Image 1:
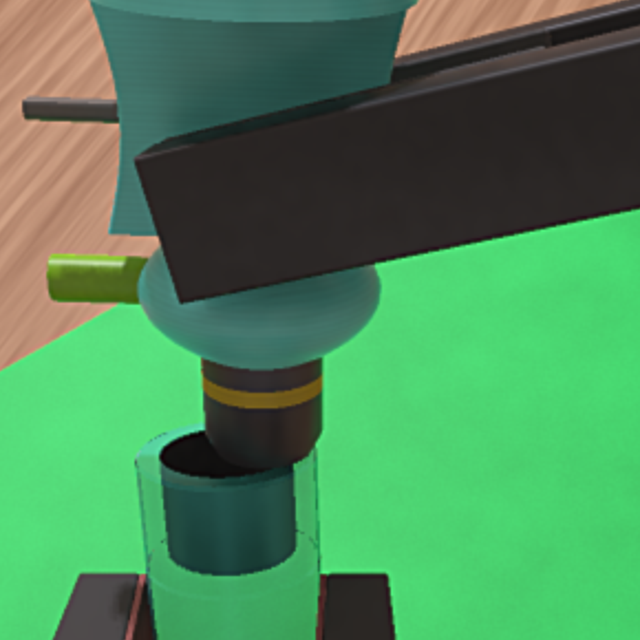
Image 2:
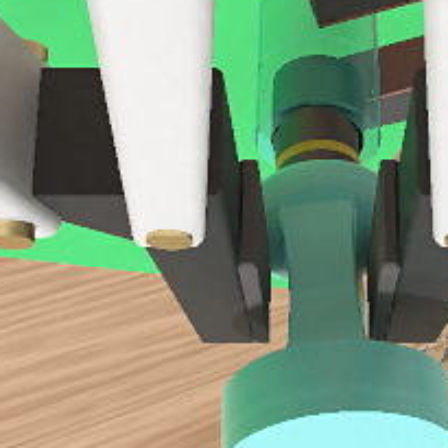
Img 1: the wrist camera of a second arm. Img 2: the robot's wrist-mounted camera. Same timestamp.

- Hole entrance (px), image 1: (226, 451)
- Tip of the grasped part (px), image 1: (264, 446)
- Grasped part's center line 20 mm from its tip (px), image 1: (260, 266)
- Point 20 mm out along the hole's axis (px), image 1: (213, 267)
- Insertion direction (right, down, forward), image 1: [0.00, 0.89, 0.45]
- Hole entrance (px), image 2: (317, 142)
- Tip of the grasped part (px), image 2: (314, 128)
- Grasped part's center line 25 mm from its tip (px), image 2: (325, 266)
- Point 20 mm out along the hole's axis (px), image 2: (317, 252)
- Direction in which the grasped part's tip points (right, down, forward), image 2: [-0.06, -0.85, 0.53]
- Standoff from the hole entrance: 0.5 mm
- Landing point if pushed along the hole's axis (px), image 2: (314, 125)
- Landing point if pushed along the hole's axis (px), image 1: (264, 451)
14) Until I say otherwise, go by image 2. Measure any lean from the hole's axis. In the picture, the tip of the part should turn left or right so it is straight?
right
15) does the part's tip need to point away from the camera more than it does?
no
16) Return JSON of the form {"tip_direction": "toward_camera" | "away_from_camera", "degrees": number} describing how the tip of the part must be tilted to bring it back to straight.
{"tip_direction": "toward_camera", "degrees": 2}
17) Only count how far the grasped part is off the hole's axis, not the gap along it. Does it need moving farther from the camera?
Yes.
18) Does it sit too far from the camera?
No.
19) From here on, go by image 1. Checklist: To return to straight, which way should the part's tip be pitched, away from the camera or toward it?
The tip should be pitched 4° toward the camera.
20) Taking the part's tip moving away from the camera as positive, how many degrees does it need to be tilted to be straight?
-4°
